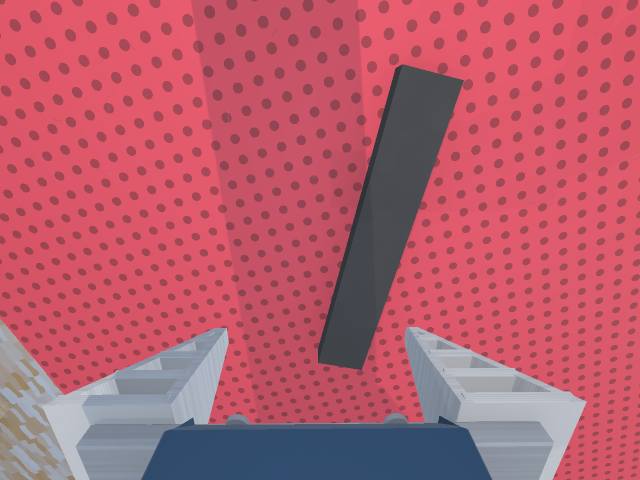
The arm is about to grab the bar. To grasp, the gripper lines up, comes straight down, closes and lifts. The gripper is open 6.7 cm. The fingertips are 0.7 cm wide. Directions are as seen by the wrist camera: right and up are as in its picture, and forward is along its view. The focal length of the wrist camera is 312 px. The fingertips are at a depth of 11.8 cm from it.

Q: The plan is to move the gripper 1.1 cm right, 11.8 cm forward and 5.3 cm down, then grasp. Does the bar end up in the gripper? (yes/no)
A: yes

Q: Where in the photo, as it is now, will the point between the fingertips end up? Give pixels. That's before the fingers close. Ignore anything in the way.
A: [332, 356]

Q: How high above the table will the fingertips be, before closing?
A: 1.0 cm

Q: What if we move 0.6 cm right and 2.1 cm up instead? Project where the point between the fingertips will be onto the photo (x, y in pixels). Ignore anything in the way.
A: [333, 278]

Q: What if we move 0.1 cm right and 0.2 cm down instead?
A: [319, 339]

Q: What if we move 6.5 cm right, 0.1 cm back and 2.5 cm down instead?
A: [490, 402]

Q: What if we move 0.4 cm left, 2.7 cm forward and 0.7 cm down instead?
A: [309, 332]

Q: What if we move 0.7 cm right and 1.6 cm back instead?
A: [337, 349]

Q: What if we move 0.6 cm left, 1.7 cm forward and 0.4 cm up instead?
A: [302, 314]

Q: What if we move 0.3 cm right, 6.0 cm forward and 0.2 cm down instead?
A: [323, 306]

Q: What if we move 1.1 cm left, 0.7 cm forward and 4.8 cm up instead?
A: [288, 210]
